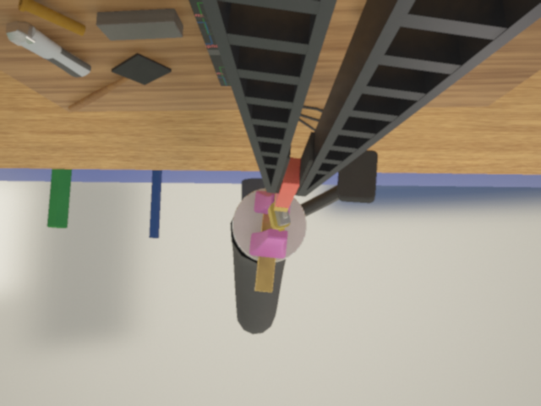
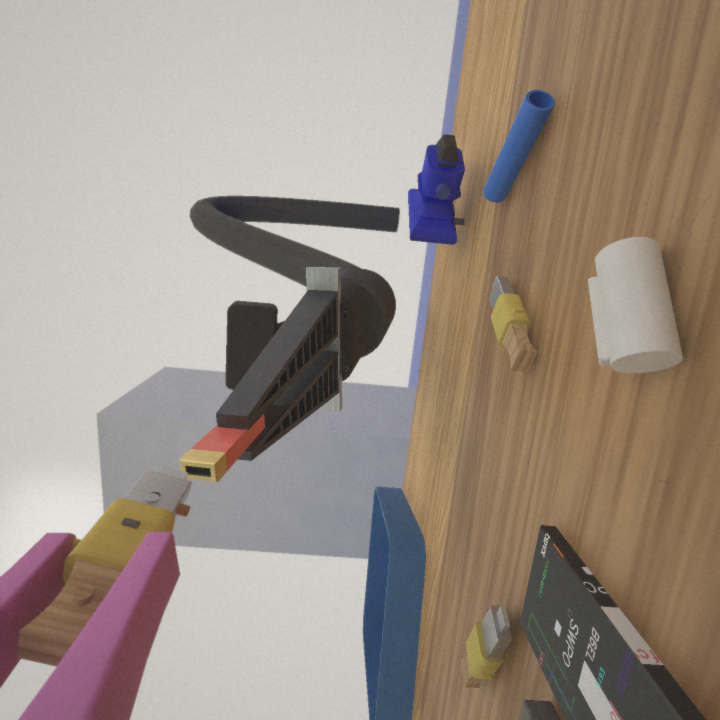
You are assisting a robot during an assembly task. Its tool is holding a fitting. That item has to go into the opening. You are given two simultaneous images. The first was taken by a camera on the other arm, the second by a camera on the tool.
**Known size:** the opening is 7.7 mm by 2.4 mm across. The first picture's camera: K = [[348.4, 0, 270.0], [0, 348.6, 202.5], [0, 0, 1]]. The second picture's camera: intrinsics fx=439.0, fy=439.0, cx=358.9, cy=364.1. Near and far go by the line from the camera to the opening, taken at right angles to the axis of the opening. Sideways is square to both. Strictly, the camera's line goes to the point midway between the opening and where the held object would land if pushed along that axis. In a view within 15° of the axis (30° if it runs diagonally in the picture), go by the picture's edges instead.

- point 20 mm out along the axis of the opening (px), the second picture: (158, 512)
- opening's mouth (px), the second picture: (198, 471)

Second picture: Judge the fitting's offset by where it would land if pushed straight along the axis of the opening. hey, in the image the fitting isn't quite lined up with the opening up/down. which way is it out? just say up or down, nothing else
up

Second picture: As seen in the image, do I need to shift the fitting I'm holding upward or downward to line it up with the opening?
downward
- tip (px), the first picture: (284, 210)
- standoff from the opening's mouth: 5.5 mm

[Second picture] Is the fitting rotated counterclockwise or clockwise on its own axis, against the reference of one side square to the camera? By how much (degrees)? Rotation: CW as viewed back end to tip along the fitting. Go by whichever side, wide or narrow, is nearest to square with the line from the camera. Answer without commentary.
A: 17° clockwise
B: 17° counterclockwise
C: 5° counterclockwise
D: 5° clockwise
B
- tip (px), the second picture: (175, 471)
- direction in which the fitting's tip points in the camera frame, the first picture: [0.08, -0.13, -0.99]

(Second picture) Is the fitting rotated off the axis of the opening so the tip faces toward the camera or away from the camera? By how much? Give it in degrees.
away, 7°
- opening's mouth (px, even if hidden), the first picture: (281, 200)

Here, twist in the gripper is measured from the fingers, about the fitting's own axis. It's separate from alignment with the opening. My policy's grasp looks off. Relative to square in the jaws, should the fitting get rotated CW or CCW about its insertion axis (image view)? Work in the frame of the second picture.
CCW
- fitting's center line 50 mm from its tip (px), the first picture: (275, 218)
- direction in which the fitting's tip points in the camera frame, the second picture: [0.00, -0.33, 0.94]
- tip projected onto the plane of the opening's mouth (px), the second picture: (185, 461)

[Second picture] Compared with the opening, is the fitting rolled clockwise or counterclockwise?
clockwise

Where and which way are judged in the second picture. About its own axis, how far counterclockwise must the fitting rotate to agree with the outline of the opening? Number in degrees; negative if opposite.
19

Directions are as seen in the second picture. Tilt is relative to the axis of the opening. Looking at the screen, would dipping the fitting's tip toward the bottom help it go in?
Yes

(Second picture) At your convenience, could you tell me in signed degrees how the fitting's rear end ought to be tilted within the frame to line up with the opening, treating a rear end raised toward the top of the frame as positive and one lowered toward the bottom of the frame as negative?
+8°
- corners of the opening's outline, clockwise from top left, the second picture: (186, 466), (209, 469), (210, 476), (187, 473)
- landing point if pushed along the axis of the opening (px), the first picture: (286, 207)
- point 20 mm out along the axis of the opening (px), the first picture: (276, 211)

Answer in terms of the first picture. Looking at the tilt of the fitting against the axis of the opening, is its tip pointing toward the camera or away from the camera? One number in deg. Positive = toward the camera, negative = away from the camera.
10

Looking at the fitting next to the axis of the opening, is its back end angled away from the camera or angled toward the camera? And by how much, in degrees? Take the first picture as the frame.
away, 10°
